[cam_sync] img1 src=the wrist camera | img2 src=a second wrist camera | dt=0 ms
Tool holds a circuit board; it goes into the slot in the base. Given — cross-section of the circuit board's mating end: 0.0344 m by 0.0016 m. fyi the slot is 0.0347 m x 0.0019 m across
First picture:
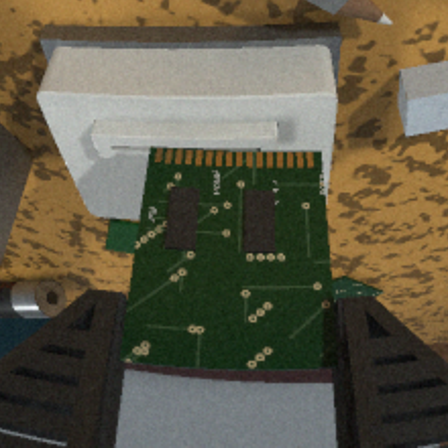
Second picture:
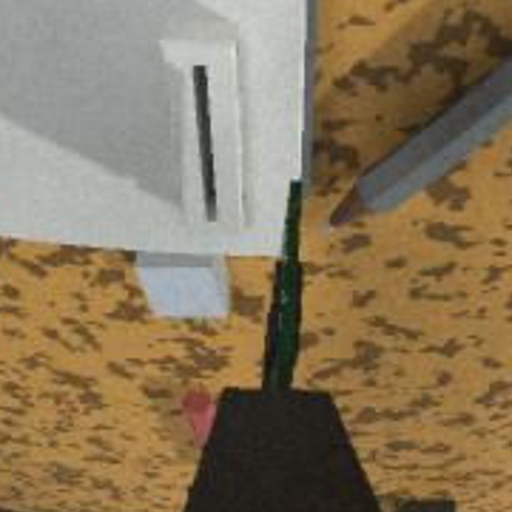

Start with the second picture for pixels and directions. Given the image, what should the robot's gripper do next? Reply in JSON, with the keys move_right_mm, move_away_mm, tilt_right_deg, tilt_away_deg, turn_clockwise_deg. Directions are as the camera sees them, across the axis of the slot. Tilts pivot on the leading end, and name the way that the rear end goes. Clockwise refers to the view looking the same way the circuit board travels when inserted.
{"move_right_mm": -12.4, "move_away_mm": -11.9, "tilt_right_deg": 3, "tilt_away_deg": 0, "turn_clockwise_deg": -4}
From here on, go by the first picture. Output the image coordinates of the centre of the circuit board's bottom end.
[235, 152]
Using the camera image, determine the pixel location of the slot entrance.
[184, 150]
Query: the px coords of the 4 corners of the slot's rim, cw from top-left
[109, 145], [260, 147], [260, 152], [111, 150]
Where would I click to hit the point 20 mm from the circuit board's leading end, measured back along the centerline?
[232, 239]
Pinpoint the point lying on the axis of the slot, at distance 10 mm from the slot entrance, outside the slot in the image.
[180, 186]
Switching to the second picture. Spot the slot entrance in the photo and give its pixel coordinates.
[205, 152]
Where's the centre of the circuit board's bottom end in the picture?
[285, 250]
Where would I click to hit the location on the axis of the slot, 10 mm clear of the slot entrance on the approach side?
[200, 205]
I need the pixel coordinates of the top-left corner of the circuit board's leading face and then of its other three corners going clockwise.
[290, 178], [302, 179], [281, 306], [272, 306]
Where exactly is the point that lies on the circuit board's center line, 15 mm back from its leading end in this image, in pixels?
[280, 335]
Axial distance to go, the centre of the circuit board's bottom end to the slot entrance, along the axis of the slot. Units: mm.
8.7 mm
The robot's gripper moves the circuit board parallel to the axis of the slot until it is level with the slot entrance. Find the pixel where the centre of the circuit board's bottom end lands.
[286, 205]
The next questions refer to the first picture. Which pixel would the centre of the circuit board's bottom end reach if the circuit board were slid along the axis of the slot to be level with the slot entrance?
[236, 119]
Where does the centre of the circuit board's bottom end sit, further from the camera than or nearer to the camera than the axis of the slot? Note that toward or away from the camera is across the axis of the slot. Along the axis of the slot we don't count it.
nearer
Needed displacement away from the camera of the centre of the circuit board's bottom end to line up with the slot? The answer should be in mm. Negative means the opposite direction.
13.2
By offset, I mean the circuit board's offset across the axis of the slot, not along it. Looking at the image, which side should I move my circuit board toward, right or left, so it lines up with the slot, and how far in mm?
Left, 11.0 mm
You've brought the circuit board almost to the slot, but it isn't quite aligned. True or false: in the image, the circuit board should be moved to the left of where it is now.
True
